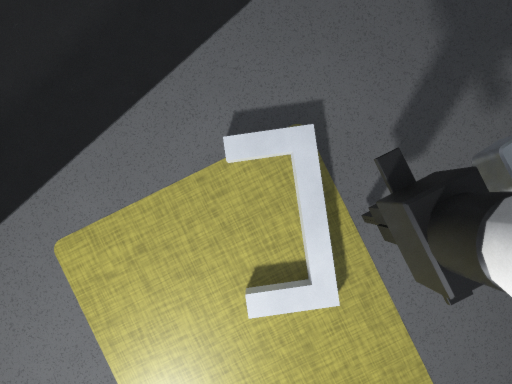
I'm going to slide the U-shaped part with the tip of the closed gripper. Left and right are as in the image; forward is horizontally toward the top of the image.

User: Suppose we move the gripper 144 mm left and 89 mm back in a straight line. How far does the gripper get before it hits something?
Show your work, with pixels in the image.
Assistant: Path of the gripper's tip: [367, 216] to [212, 312]
Height above the table: 14 mm to 14 mm
After 37 mm, a finger hits the U-shaped part at [329, 237].
Answer: About 37 mm
